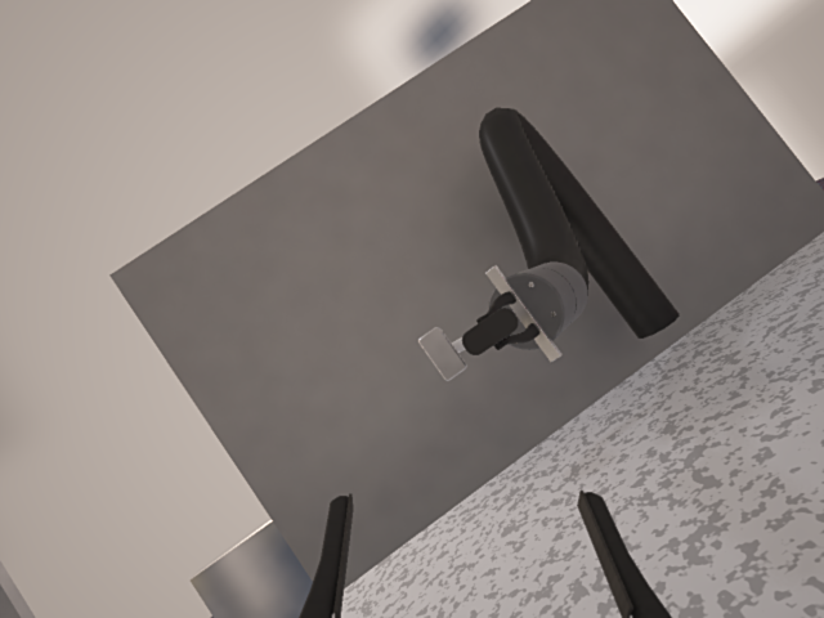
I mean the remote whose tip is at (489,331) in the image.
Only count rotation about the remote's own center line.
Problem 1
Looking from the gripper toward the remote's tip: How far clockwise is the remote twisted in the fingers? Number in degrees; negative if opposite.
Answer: 0

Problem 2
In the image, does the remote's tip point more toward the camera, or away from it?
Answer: toward
